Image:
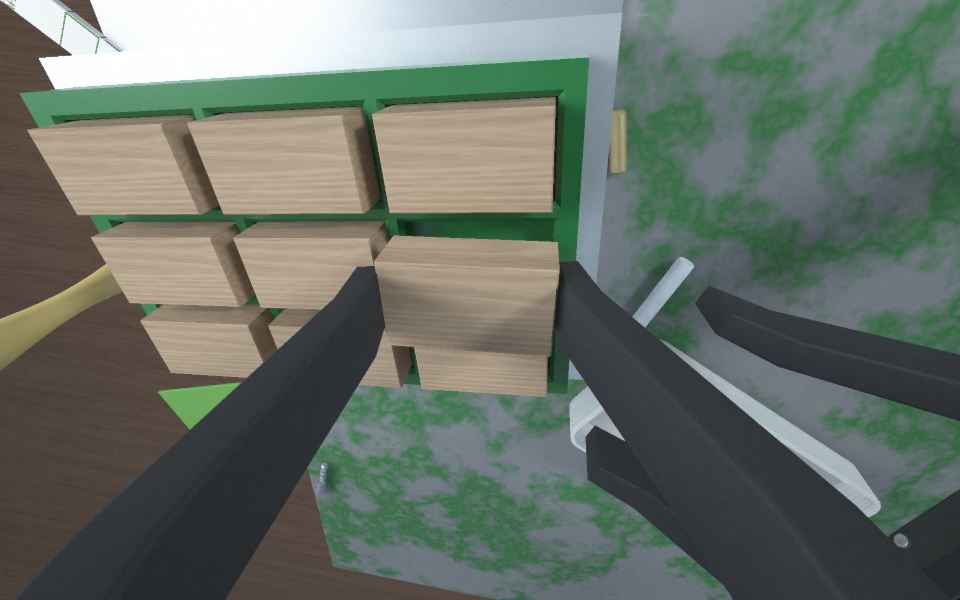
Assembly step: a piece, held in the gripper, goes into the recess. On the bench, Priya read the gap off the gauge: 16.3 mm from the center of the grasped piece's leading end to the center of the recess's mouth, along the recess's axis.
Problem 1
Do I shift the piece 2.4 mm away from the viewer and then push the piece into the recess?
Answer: Not yet. Roll the piece 3° anticlockwise, as seen from its tail end. Then make that move, and guide it straight in.

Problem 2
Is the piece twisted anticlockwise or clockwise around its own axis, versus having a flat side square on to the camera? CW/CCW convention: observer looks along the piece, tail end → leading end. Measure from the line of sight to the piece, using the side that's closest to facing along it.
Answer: anticlockwise
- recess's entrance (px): [478, 263]
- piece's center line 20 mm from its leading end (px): [466, 310]
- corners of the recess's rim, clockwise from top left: [402, 223], [554, 223], [551, 302], [414, 298]
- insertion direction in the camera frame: [0.15, -0.53, 0.84]
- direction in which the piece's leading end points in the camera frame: [0.13, -0.52, 0.84]
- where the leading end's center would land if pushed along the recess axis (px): [481, 259]
